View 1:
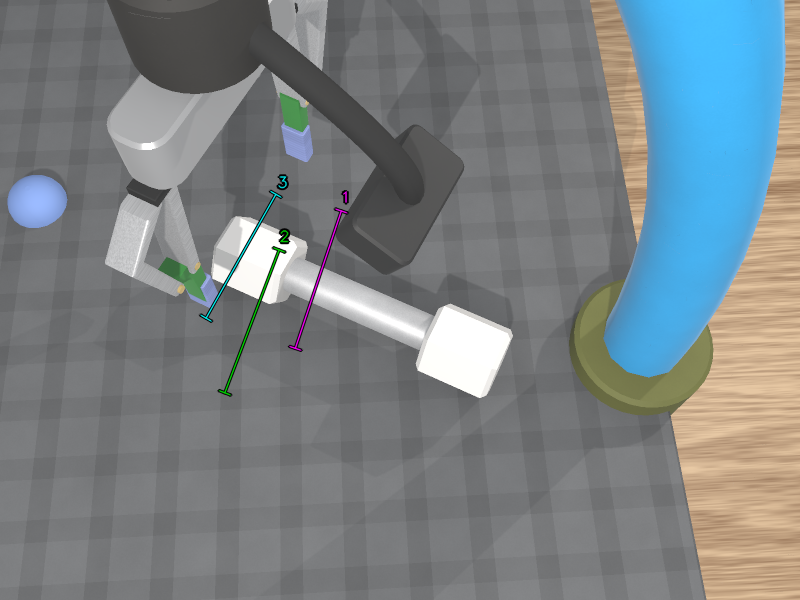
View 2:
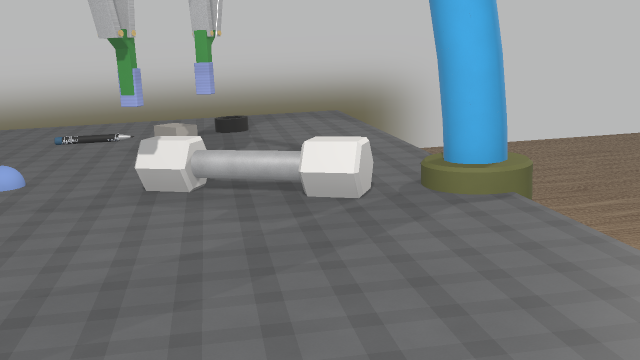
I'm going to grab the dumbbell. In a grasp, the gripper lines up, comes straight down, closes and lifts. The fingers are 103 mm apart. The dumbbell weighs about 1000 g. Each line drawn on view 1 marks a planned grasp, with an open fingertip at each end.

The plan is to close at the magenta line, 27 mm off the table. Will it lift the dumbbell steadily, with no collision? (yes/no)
no
